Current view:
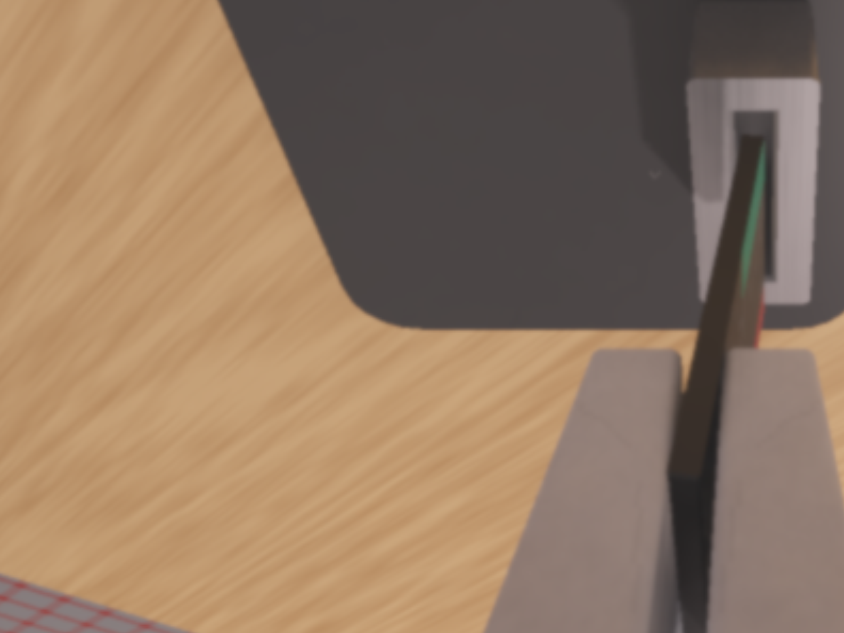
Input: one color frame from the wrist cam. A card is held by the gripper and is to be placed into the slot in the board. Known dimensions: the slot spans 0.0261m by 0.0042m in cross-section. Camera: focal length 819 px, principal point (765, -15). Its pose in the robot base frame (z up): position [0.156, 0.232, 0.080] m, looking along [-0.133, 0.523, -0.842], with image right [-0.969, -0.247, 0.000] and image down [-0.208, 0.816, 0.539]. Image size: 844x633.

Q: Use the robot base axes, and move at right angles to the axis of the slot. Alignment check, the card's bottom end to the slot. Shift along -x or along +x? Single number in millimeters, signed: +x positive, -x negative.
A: -0.9
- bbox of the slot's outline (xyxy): [732, 113, 773, 279]
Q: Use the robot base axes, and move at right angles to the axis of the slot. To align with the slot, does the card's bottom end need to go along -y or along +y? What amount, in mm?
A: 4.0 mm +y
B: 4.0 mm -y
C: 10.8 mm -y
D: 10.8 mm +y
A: A
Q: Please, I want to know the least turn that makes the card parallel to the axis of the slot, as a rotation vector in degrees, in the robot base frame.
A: [-2, -8, 0]
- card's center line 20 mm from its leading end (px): (720, 413)
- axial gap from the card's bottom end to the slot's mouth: 7.0 mm
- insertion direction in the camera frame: [0.00, -0.54, 0.84]
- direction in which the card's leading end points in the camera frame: [0.12, -0.48, 0.87]
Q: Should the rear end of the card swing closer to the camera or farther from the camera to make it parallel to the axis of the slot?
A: farther
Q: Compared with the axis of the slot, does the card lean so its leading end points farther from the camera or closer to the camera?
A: farther
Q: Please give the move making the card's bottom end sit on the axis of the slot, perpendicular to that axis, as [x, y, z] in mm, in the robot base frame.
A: [-0.9, 4.0, 0.0]
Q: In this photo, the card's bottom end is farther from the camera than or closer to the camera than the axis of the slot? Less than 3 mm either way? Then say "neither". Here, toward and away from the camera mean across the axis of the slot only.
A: closer
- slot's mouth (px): (754, 203)
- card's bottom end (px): (754, 227)
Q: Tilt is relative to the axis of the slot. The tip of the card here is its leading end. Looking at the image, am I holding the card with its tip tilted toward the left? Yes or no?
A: No
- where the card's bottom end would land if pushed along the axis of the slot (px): (754, 176)
